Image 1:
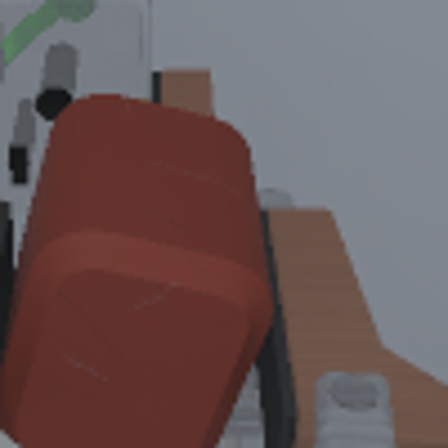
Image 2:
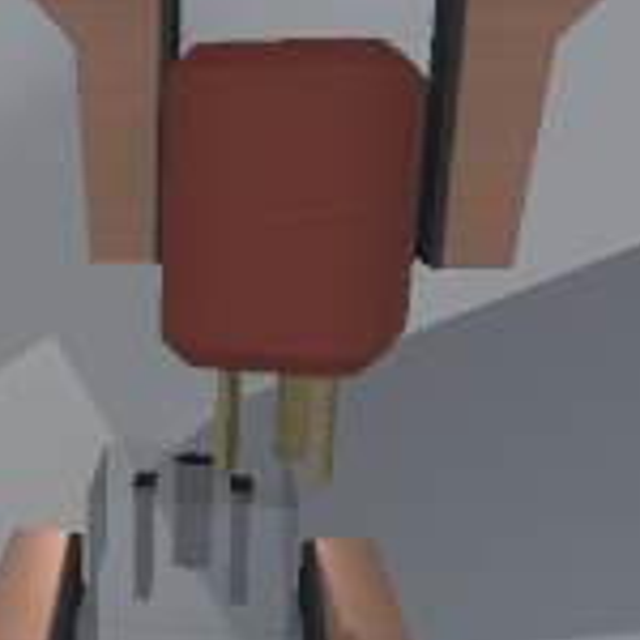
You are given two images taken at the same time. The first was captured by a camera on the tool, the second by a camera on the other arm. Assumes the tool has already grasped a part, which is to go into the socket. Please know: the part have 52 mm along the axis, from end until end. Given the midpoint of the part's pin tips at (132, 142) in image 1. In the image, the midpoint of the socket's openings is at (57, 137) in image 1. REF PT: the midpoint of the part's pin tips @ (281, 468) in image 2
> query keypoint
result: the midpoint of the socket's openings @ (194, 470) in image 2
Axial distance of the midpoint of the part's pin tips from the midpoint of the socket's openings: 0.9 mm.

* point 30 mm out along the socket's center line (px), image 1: (40, 253)
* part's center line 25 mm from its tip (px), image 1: (130, 239)
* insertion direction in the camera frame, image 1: [0.10, -0.52, 0.85]
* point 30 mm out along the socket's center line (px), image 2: (201, 246)
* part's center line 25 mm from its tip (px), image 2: (291, 281)
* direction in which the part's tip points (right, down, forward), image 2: [0.00, 0.96, 0.29]
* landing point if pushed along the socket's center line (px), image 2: (280, 474)
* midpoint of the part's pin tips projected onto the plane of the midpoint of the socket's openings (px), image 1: (132, 139)
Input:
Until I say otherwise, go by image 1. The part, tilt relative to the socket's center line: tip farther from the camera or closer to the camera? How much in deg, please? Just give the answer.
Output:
0°
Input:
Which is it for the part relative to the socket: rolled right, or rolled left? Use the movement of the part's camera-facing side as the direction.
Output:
right
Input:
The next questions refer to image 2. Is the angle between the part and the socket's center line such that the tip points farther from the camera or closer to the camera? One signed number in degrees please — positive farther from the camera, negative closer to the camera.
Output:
0
